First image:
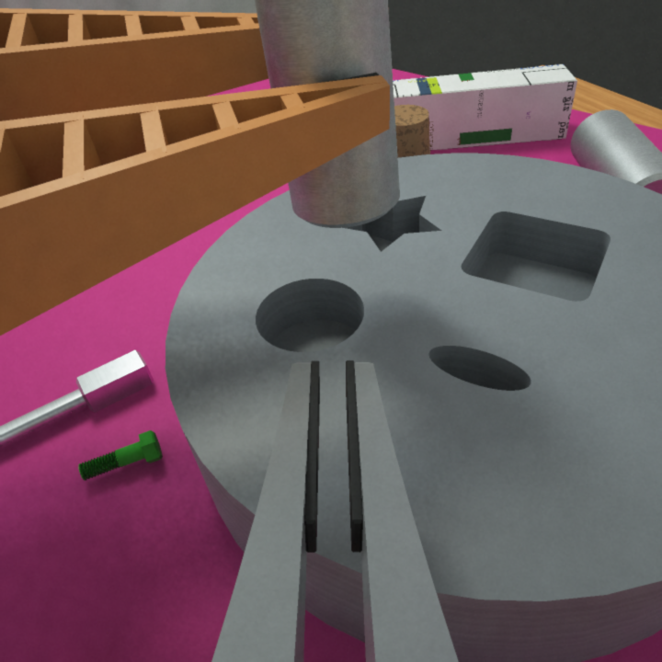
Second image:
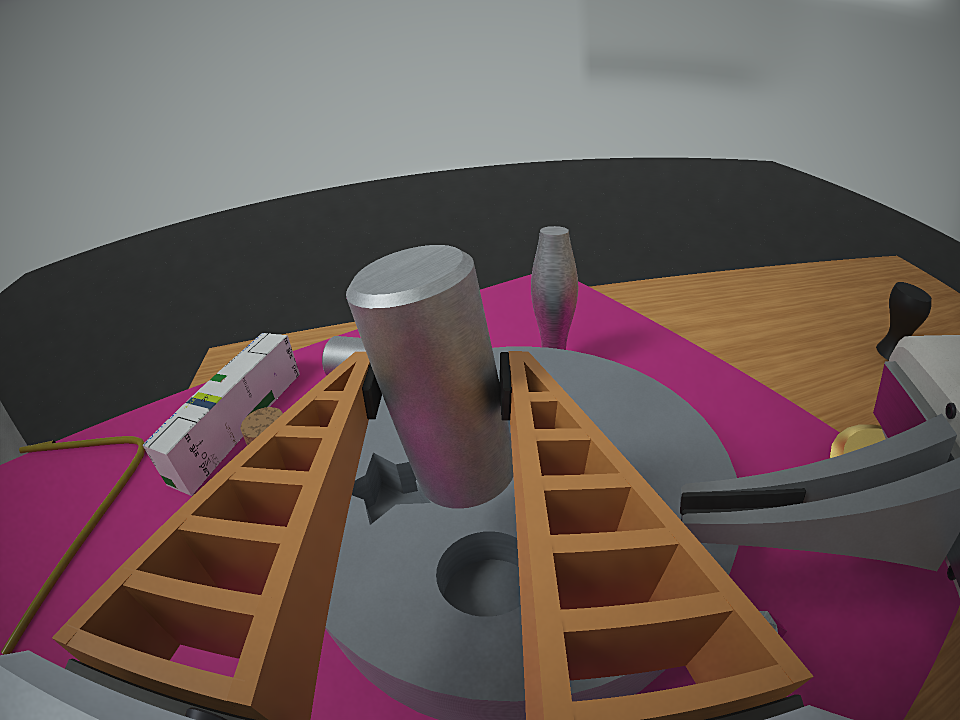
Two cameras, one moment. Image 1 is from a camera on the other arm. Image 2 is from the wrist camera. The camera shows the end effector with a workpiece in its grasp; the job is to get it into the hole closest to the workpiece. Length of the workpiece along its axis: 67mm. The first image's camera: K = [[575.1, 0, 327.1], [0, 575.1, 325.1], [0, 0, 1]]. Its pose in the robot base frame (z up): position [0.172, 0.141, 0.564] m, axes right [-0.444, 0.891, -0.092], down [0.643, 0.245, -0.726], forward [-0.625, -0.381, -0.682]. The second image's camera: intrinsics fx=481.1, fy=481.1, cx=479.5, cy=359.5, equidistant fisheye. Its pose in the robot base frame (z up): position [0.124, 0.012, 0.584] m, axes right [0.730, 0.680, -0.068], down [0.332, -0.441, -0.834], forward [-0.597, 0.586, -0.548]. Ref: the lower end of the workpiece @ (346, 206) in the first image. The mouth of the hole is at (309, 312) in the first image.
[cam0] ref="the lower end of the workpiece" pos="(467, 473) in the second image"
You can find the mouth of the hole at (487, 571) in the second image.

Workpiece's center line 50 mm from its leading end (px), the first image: (321, 1)
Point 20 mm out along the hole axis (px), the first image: (301, 259)
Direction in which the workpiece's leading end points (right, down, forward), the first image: [0.13, 0.80, 0.59]
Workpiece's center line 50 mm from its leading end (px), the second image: (424, 331)
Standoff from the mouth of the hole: 31.2 mm
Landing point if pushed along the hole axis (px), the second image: (475, 534)
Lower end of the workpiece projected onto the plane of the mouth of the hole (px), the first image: (353, 292)
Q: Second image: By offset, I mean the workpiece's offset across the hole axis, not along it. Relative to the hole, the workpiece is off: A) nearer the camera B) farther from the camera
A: B
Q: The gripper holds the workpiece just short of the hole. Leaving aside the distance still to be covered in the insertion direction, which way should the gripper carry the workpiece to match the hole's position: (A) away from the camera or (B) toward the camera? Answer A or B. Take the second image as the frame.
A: B
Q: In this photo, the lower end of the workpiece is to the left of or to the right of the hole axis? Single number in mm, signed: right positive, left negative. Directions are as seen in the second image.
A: -2.3
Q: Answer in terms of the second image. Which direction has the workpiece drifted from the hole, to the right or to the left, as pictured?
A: It has drifted to the left.
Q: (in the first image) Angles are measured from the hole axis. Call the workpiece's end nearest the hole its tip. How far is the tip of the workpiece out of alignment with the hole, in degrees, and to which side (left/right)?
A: 1.9 degrees, right
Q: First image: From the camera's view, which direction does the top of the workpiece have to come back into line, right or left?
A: Right
